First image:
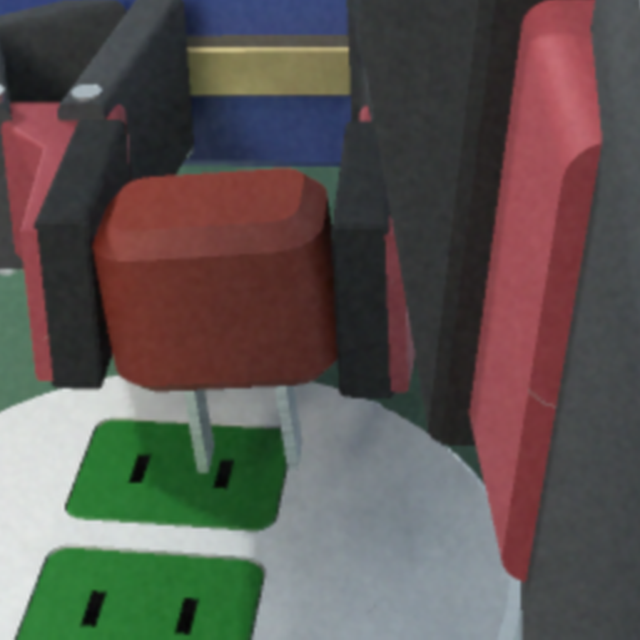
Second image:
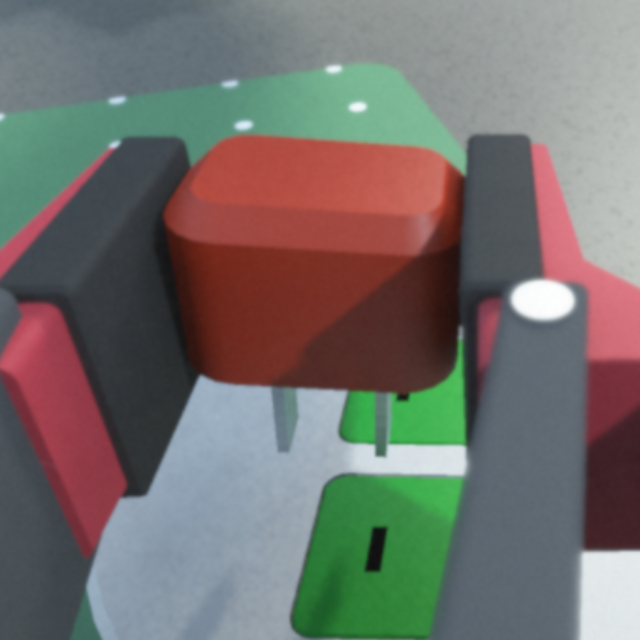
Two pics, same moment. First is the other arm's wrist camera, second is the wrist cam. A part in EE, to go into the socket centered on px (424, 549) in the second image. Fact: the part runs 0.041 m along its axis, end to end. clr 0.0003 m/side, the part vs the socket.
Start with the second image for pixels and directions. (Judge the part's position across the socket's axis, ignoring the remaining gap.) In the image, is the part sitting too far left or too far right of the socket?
Left
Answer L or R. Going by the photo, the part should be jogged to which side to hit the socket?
R
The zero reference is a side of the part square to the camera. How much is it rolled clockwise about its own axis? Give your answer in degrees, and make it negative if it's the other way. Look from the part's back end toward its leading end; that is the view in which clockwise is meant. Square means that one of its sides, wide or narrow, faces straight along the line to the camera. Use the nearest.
+11
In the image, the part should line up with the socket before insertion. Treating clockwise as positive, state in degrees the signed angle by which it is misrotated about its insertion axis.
-2°
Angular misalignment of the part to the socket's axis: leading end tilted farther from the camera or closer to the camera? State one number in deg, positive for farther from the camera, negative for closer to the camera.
+1
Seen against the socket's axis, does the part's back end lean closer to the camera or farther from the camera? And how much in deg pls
1 degree closer
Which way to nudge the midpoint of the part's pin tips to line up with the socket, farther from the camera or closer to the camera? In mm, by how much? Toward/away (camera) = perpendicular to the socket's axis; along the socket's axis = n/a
13 mm closer
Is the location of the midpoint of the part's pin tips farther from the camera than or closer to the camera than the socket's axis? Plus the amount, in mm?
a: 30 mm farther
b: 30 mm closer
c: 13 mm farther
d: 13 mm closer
c
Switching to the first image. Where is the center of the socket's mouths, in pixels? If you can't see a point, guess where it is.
(181, 471)
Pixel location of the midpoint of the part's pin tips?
(250, 458)
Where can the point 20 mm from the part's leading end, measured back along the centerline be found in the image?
(230, 335)
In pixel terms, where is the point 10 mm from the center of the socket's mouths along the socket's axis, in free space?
(177, 413)
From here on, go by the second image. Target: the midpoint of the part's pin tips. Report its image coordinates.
(336, 438)
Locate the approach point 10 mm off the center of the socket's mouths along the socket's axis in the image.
(420, 499)
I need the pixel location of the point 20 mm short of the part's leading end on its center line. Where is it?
(331, 324)
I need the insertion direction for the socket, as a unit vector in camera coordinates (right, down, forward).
[0.00, 0.83, 0.56]
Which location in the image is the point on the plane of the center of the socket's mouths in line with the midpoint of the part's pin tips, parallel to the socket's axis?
(344, 488)
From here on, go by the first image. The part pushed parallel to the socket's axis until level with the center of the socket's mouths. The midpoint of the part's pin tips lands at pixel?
(254, 518)
